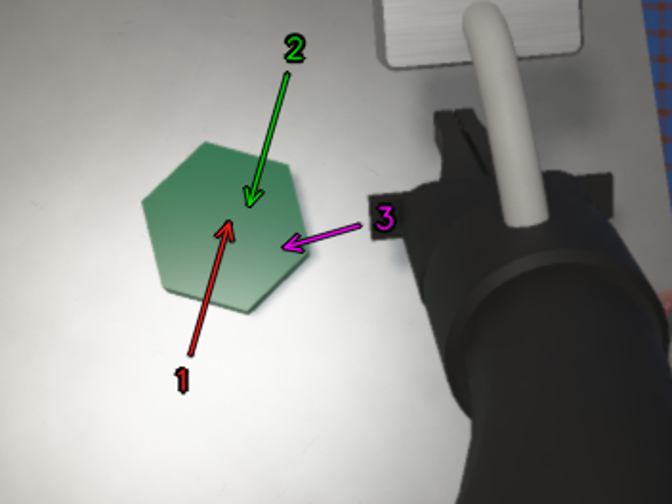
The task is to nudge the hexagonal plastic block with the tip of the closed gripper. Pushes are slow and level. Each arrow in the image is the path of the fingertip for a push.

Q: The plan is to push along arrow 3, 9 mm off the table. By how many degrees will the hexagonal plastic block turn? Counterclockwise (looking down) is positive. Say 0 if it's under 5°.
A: -14
